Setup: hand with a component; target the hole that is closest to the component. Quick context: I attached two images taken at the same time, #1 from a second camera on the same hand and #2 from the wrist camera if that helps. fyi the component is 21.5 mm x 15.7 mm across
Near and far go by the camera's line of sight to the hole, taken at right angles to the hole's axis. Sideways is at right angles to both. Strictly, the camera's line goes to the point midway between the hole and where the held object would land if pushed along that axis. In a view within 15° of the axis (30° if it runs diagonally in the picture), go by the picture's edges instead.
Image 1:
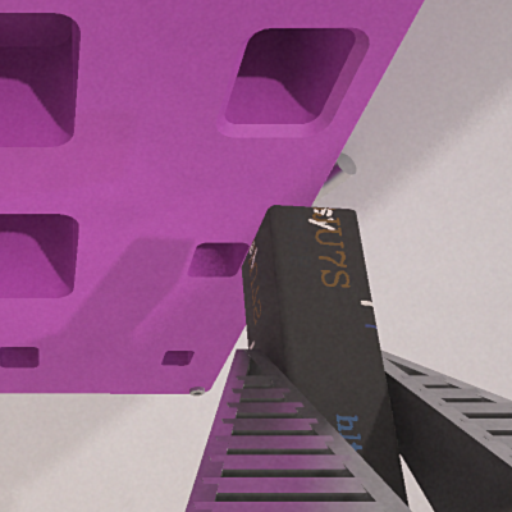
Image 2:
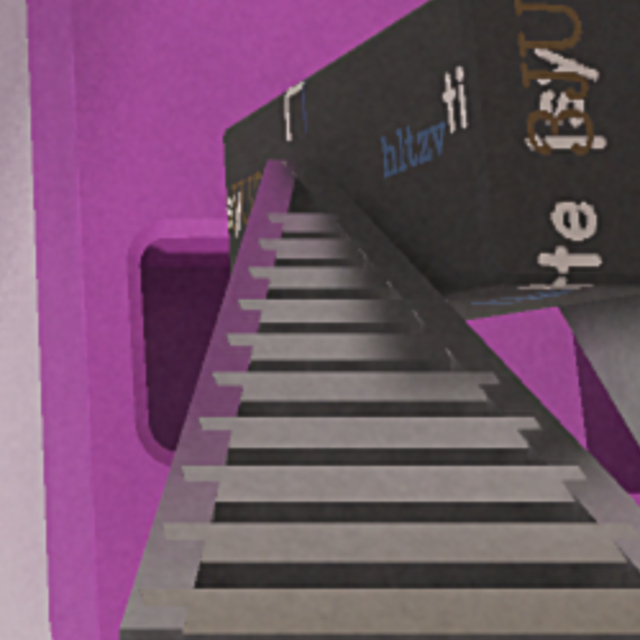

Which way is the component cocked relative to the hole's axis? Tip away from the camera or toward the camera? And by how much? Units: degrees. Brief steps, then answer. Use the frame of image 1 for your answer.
Tip at [295, 239]
30 mm back along its center line: [313, 384]
If it were straight, that would be at [322, 386]
The difference has a component of 3.0 px toward the camera
At about 2.11 px/mm, that's 3.0 / 2.11 = 1.4 mm
Its back end leans asin(1.4 / 30) = 3° that way, so its tip points away from the camera
=> away, 3 deg
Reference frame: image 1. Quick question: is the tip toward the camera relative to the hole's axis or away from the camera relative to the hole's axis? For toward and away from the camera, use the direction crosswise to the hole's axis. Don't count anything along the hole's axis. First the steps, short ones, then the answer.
Image 1: tip at [295, 239], hole at [287, 87]
Image 2: tip at [300, 229], hole at [230, 341]
Let g be the gap along the axis, d the offset away from image 1's camera, and s the offset to the right in image 1
s ≈ -3.9 mm
In image 1 it looks 27.6 mm out along the axis: 0.75 g + 0.66 d + 0.01 s = 27.6
In image 2 it looks -8.3 mm across the axis (down is positive): -1.0 d + 0.09 s = -8.3
Solving: g = 29.9 mm, d = 7.9 mm
=> away
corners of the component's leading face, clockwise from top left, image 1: [271, 204], [353, 208], [315, 269], [243, 265]
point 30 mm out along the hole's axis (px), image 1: [312, 212]
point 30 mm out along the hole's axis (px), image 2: [303, 316]
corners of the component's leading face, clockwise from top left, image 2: [227, 132], [361, 134], [376, 328], [238, 328]
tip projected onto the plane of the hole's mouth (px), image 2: [229, 267]
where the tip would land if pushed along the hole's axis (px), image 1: [272, 118]
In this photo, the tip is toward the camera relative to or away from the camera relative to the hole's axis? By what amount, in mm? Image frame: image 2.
away, 3.8 mm
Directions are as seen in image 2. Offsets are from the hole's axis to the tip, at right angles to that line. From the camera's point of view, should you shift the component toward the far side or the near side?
The near side
